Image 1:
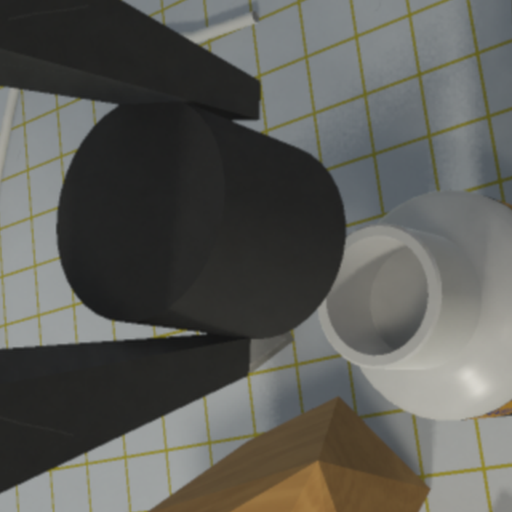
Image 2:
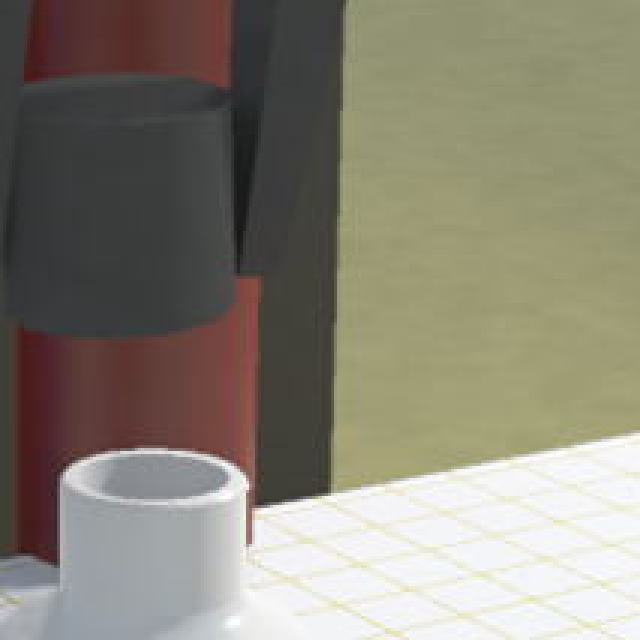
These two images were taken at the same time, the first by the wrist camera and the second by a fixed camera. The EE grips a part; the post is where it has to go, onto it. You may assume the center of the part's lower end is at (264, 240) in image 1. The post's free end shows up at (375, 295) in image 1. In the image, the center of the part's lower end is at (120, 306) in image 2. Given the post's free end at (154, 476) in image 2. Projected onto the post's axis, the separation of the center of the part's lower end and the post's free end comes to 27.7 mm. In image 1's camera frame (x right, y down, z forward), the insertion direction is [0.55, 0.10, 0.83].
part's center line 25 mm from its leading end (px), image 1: (159, 213)
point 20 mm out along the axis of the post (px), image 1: (313, 287)
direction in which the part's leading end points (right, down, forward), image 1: [0.55, 0.15, 0.82]
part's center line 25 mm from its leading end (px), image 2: (114, 133)
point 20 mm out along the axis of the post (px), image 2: (155, 344)
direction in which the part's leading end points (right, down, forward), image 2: [0.00, 0.95, 0.31]
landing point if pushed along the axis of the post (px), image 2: (119, 491)
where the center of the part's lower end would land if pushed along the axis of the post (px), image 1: (354, 256)

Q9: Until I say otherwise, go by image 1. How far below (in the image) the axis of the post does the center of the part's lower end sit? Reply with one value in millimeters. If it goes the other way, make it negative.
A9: -7

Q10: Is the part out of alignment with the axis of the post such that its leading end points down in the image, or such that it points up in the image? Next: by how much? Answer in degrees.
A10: down, 3°

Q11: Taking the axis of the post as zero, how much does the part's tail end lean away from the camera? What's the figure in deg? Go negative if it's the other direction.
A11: 1

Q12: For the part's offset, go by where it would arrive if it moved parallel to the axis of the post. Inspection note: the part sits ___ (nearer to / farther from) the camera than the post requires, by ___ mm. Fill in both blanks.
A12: Farther from, 6 mm

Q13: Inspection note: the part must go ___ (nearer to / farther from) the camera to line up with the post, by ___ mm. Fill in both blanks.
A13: Nearer to, 6 mm

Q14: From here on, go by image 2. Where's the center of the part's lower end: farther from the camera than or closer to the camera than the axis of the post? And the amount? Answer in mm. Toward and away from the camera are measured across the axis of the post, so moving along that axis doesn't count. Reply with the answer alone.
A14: closer, 7 mm

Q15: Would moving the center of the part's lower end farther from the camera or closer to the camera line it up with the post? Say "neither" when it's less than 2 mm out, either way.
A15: farther
